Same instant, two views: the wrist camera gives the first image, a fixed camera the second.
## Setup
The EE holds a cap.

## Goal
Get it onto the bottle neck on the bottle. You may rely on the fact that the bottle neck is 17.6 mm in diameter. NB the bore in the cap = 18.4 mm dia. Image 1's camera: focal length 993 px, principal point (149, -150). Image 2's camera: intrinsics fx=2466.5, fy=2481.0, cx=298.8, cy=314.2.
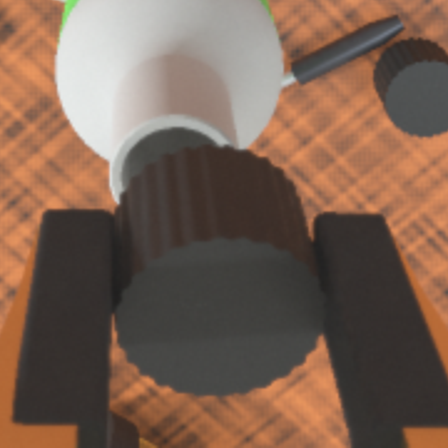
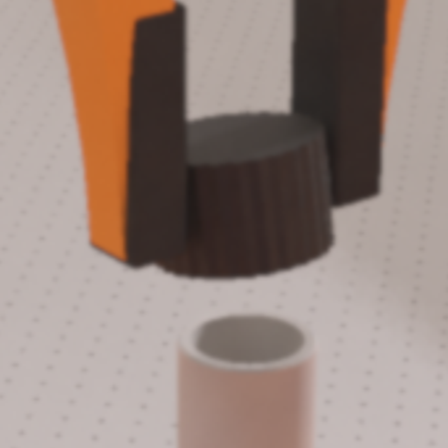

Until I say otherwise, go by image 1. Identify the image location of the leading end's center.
(208, 221)

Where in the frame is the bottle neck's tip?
(176, 176)

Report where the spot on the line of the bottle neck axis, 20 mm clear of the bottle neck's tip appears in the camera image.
(182, 276)

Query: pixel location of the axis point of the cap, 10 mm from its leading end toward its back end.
(217, 288)

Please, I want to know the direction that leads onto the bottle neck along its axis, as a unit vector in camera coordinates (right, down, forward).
[-0.01, -0.24, 0.97]

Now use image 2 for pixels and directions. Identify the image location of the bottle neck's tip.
(247, 338)

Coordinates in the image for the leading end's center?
(244, 250)

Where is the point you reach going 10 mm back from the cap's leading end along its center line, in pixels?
(235, 170)

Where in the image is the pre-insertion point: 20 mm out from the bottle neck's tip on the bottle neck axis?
(250, 189)

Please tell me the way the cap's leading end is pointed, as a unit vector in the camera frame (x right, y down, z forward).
[0.10, 0.94, 0.34]

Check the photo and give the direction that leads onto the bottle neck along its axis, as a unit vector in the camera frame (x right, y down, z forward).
[-0.02, 0.91, 0.42]

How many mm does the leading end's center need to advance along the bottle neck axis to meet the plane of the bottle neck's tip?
13.9 mm

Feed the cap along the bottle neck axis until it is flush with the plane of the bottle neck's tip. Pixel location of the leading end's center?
(242, 353)

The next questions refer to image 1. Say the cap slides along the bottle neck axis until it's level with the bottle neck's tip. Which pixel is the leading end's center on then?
(200, 157)

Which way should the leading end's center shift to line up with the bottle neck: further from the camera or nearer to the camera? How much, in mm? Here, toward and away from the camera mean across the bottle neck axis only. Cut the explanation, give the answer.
further, 2.6 mm

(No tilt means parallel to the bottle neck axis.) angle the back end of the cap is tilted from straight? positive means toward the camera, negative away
-9°

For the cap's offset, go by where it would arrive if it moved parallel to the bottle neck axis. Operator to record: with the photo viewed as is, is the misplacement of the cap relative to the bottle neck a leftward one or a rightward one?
Rightward

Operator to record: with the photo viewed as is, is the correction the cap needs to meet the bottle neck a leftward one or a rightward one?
Leftward

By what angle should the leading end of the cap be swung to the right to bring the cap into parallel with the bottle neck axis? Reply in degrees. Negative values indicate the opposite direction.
1

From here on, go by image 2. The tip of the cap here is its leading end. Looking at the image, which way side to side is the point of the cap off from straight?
Right

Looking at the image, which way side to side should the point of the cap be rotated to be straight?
Left
